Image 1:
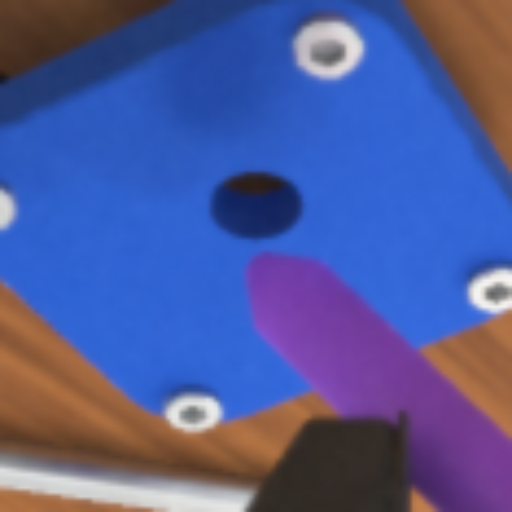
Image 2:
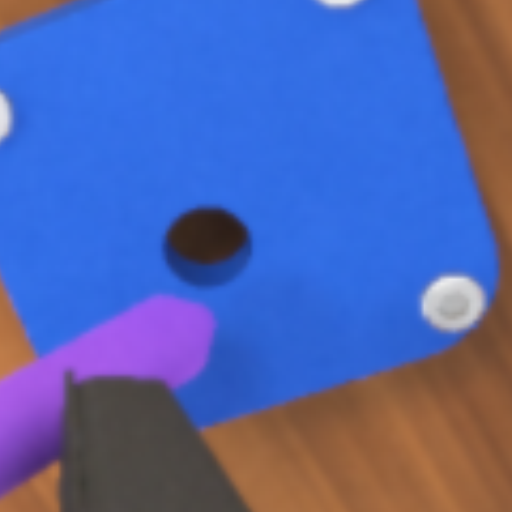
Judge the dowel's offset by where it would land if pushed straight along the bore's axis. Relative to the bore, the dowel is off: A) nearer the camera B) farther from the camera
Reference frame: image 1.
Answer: A
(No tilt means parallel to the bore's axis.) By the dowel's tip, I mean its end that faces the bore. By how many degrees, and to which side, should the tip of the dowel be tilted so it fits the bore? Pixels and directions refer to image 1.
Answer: 33° to the right
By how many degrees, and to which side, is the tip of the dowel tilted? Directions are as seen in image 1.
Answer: 33° to the left
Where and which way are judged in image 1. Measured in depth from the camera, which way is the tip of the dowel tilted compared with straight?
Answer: Away from the camera
